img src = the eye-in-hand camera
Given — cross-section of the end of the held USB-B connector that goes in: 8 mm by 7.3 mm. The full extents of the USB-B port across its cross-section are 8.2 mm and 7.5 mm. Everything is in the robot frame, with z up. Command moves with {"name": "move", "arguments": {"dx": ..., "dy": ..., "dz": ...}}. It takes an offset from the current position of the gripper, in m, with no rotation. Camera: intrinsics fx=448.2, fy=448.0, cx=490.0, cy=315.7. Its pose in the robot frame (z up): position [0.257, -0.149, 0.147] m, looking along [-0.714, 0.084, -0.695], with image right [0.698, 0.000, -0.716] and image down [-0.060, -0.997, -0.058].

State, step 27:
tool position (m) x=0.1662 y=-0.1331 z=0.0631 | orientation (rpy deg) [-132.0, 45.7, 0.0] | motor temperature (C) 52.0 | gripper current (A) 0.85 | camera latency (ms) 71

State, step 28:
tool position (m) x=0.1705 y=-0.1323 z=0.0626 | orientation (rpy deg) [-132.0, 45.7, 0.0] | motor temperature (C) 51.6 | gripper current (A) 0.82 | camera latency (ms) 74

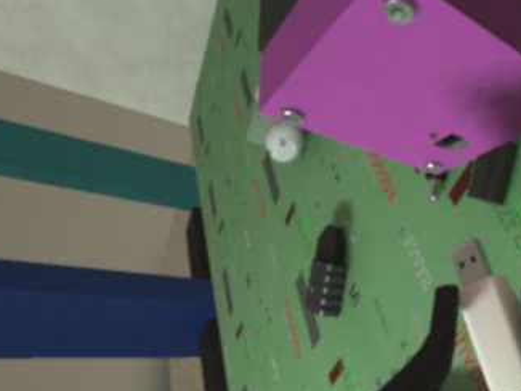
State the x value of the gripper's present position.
0.1705 m
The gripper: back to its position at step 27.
{"name": "move", "arguments": {"dx": -0.0043, "dy": -0.0008, "dz": 0.0005}}
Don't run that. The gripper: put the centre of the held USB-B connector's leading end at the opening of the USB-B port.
{"name": "move", "arguments": {"dx": 0.0039, "dy": 0.0250, "dz": 0.0083}}
